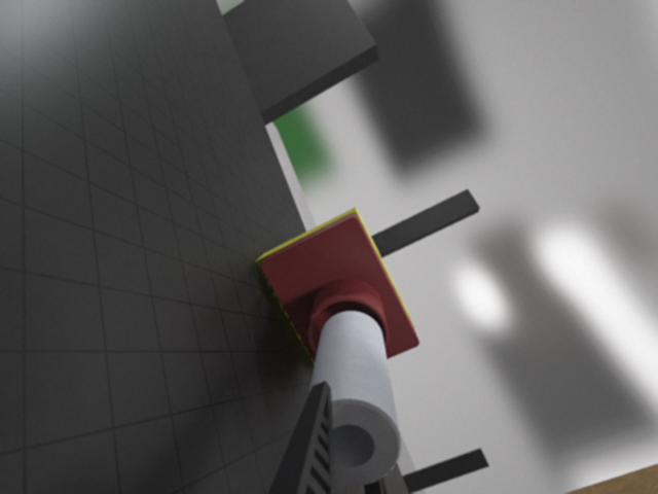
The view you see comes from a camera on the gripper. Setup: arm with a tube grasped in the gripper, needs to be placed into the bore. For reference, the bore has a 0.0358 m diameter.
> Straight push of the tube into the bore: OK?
No. Shift the tube 2.3 mm left. Then guide it straight in.
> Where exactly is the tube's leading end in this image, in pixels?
(351, 340)
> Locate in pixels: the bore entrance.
(346, 336)
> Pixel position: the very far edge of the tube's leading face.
(350, 368)
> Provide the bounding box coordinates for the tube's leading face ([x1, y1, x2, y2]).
[320, 311, 383, 368]
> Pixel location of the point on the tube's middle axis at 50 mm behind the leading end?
(350, 412)
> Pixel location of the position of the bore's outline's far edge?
(346, 368)
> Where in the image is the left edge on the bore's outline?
(311, 334)
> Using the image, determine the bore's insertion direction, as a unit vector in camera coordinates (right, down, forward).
[0.07, -0.21, 0.97]
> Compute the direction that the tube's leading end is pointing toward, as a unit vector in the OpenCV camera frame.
[0.07, -0.21, 0.97]
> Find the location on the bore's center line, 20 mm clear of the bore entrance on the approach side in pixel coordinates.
(346, 357)
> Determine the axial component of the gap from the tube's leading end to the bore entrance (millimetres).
6.8 mm
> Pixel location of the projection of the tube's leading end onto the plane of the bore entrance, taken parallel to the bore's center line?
(351, 333)
